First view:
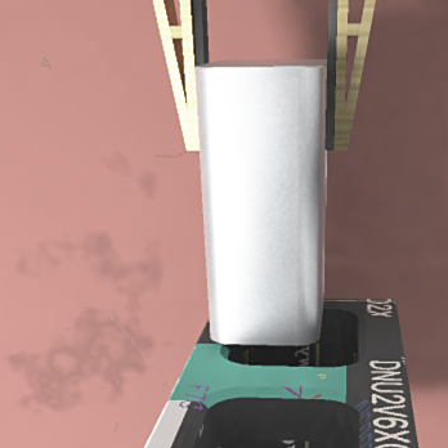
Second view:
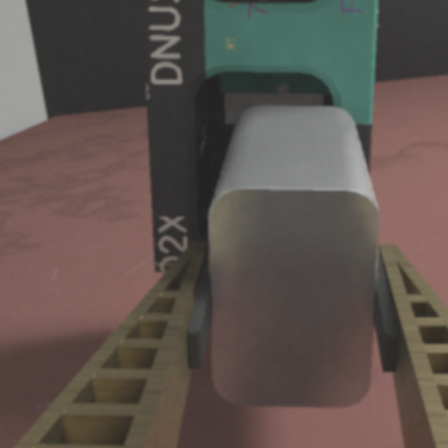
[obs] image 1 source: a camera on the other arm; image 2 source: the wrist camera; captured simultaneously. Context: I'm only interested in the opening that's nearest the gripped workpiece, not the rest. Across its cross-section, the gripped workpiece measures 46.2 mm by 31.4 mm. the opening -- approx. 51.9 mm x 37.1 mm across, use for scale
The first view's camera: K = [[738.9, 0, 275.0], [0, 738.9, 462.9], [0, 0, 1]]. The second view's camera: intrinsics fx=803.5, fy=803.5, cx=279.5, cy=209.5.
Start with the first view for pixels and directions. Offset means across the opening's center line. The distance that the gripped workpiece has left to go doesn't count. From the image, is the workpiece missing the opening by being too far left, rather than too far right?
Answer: Yes
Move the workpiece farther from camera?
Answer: No
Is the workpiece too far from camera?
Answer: Yes
